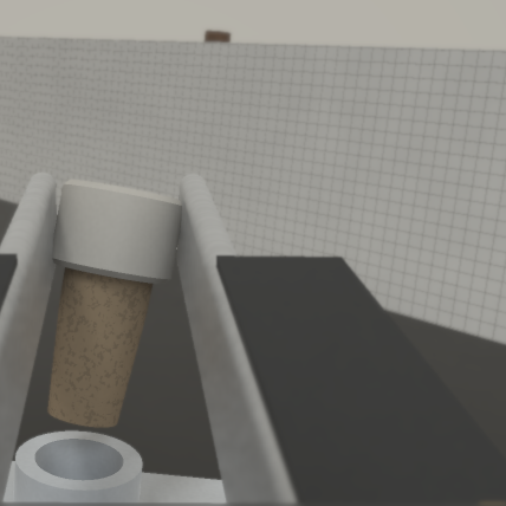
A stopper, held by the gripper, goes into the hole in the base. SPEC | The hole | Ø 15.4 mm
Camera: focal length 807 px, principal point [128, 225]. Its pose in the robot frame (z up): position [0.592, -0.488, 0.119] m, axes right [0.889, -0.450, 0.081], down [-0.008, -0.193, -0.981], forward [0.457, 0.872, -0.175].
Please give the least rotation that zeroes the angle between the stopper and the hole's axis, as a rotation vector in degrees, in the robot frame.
[6, -10, 0]
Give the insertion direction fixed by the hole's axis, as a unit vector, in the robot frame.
[0.00, 0.00, -1.00]
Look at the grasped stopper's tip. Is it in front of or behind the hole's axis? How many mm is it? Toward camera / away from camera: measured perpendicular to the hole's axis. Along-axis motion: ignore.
In front, 1.0 mm
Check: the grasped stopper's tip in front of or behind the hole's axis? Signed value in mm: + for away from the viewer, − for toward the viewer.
-1.0
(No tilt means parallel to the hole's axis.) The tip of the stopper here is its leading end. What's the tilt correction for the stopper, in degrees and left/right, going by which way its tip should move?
6° right
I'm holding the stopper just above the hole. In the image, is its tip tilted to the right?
No
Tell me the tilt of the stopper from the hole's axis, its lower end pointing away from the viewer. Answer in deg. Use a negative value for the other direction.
-10
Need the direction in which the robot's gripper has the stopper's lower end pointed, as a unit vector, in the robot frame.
[-0.17, -0.11, -0.98]
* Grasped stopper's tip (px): [82, 416]
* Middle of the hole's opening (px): [79, 458]
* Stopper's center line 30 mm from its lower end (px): [115, 242]
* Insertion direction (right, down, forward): [-0.08, 0.98, 0.18]
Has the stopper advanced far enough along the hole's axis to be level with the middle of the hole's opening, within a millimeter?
No
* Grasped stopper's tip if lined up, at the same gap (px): [82, 414]
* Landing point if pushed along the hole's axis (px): [79, 461]
